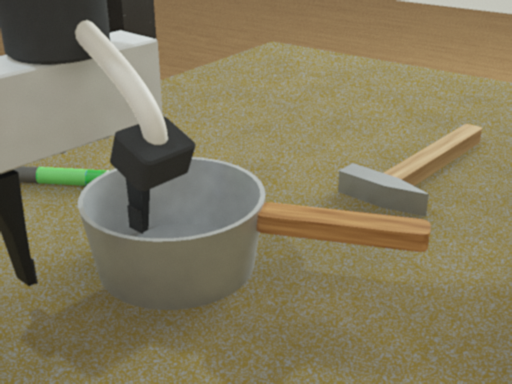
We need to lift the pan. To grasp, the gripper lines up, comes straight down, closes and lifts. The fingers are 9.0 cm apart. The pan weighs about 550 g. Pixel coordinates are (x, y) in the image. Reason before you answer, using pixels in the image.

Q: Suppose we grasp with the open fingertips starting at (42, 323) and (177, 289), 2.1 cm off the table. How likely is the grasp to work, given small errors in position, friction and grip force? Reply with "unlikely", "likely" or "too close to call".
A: Way in: a finger hits the pan at (176, 240).
Answer: unlikely
